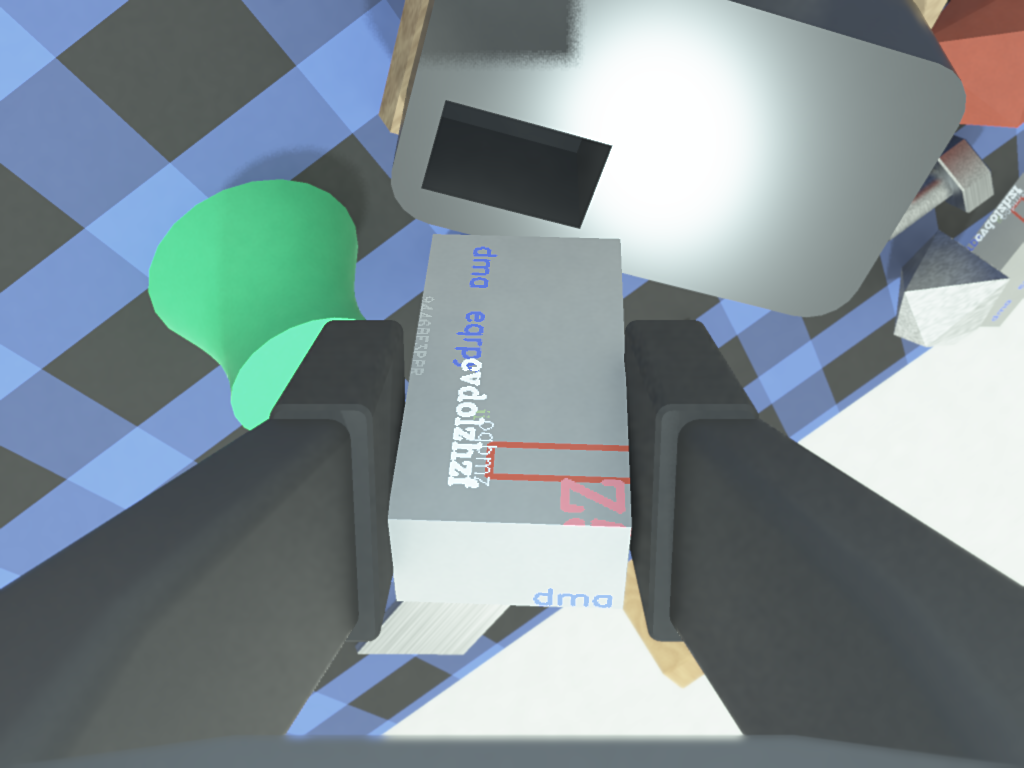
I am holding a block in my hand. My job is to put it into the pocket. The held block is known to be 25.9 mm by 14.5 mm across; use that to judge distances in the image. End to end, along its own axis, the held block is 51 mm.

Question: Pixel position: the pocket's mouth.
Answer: (515, 167)
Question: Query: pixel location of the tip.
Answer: (526, 277)
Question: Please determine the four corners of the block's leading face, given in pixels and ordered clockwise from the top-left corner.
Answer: (432, 233), (620, 238), (614, 319), (437, 314)
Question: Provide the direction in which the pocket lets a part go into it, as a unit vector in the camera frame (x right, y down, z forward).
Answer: [0.02, -0.66, 0.75]
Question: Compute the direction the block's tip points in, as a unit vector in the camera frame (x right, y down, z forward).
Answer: [0.04, -0.69, 0.73]
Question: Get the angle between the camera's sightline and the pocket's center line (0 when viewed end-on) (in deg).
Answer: 30.9°
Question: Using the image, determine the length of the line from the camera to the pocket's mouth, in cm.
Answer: 19.8 cm
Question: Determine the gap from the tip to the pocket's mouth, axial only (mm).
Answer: 37.6 mm
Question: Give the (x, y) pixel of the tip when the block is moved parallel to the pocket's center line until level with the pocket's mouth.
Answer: (528, 143)
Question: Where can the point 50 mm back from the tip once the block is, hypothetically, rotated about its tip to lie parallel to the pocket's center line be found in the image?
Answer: (521, 548)
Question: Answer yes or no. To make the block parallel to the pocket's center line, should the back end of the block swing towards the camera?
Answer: Yes
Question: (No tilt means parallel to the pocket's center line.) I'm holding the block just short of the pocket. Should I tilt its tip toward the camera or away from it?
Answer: Away from the camera.
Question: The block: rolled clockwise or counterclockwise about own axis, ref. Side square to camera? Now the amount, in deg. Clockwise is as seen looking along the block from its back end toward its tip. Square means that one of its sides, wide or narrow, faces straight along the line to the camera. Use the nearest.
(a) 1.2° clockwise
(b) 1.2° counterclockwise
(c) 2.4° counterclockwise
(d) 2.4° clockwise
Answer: c
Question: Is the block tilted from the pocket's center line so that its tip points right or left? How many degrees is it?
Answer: Right, 1.5°
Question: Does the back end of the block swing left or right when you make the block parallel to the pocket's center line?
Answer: Right
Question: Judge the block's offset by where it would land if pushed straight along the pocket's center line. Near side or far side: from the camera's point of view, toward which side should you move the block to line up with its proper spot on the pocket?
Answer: Far side
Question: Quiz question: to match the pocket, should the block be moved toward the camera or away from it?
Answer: Away from it
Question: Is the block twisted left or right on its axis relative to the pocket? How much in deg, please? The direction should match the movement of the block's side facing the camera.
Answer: Left, 16.3°
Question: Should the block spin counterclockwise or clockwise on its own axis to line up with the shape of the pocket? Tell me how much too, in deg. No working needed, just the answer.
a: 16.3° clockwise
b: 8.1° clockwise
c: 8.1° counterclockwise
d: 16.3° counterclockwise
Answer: a
